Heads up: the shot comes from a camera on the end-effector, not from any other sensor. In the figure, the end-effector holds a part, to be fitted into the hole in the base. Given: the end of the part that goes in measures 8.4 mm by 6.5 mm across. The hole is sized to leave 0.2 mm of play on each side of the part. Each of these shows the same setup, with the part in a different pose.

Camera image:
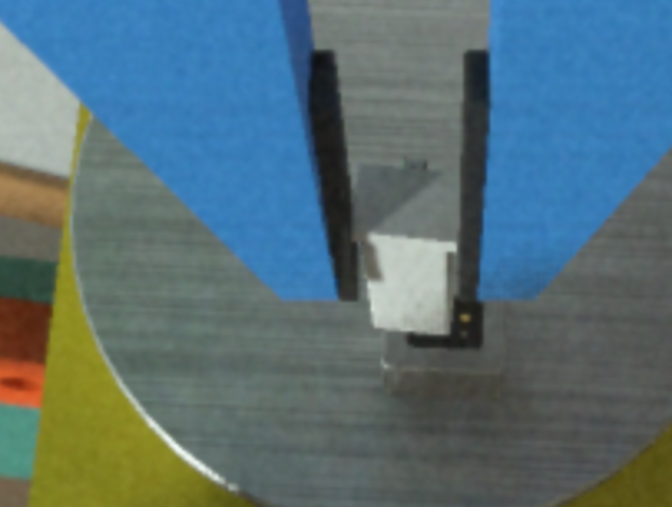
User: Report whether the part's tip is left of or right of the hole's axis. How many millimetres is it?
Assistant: 3 mm left
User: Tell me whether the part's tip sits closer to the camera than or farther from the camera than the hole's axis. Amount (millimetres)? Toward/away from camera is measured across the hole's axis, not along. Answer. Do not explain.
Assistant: 1 mm closer
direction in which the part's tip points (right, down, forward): [0.01, 0.25, 0.97]

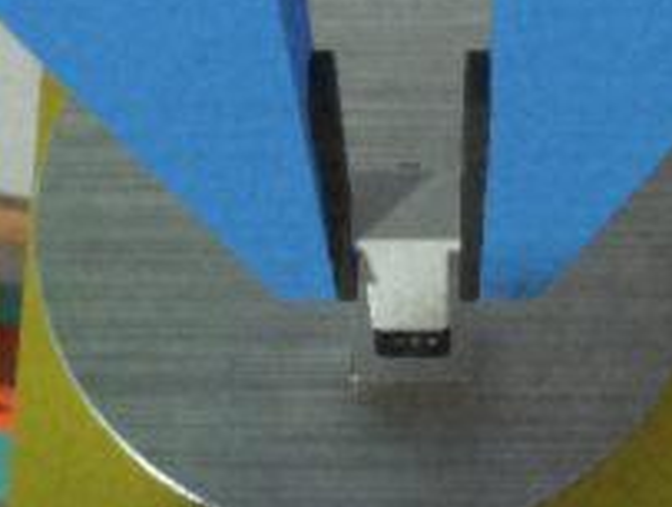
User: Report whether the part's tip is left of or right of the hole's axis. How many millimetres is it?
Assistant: 0 mm
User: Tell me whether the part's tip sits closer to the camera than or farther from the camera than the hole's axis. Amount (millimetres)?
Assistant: 0 mm
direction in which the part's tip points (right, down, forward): [0.00, 0.22, 0.97]

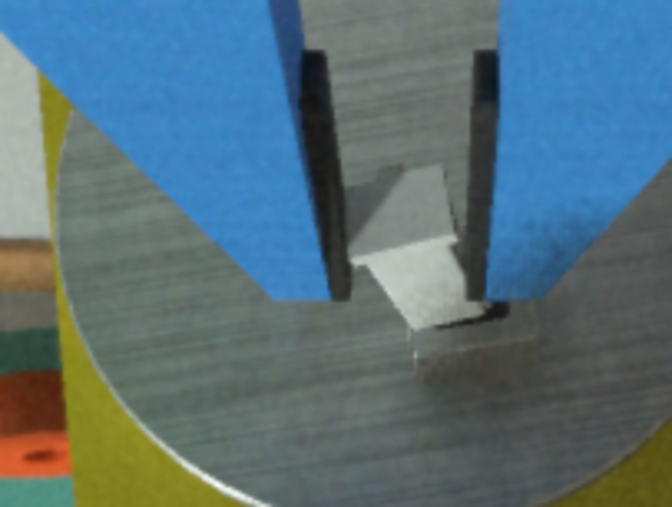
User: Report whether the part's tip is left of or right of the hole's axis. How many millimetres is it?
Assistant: 2 mm left
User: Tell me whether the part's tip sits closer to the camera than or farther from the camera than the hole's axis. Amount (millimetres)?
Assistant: 0 mm
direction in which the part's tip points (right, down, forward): [0.20, 0.17, 0.96]
